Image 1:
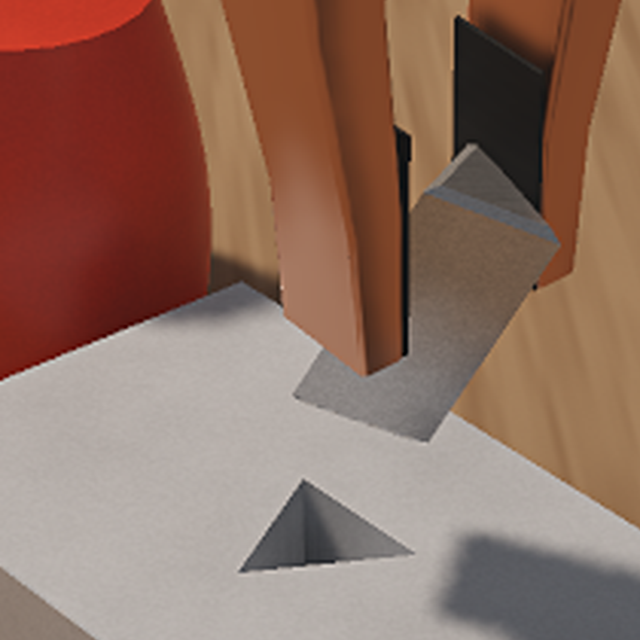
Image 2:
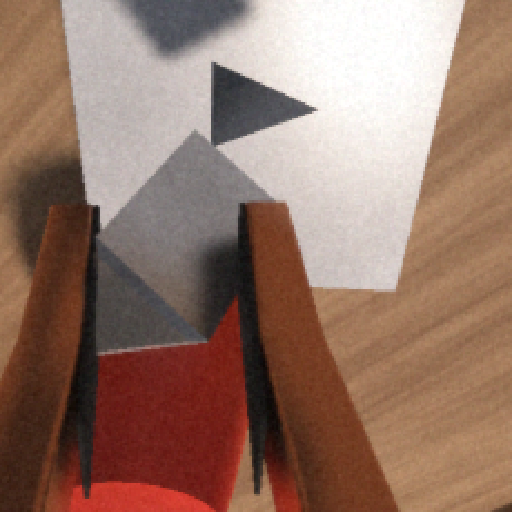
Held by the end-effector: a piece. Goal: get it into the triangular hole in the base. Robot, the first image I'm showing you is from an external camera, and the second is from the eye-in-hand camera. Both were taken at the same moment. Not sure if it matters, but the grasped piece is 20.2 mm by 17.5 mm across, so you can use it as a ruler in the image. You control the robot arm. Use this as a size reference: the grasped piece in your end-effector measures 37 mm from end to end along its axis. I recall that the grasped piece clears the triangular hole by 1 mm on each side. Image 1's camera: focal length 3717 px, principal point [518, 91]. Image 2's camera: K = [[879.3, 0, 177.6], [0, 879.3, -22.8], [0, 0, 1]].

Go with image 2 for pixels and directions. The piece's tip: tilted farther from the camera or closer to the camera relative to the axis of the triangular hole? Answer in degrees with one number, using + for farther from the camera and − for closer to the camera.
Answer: 21

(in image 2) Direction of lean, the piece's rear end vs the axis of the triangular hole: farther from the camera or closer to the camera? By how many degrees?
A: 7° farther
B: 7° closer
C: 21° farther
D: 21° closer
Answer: D
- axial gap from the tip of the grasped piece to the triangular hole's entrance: 20 mm
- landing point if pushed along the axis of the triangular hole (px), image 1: [351, 528]
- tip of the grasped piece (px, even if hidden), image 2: [223, 186]
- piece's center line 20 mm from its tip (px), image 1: [425, 284]
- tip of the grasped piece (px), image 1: [350, 398]
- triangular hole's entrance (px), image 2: [247, 107]
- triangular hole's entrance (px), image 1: [319, 534]

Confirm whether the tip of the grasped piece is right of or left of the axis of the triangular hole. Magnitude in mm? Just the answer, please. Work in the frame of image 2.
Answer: 4 mm left

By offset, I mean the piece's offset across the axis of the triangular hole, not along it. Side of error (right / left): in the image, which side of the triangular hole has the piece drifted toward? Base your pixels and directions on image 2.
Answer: Left
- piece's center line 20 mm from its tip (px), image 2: [176, 249]
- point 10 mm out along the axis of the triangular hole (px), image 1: [318, 471]

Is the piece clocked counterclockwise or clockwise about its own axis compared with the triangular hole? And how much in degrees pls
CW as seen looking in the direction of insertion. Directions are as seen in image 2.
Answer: 1° clockwise
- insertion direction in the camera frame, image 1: [-0.02, 0.89, 0.46]

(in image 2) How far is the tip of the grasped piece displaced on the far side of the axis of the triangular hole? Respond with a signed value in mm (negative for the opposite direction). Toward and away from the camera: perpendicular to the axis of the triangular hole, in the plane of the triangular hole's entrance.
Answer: -2

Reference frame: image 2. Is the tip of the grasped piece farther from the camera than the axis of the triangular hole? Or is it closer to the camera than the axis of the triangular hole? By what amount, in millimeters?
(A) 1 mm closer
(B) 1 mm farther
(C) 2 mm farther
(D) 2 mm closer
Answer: D
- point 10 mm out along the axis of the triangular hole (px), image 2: [247, 147]
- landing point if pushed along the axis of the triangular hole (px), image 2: [225, 101]
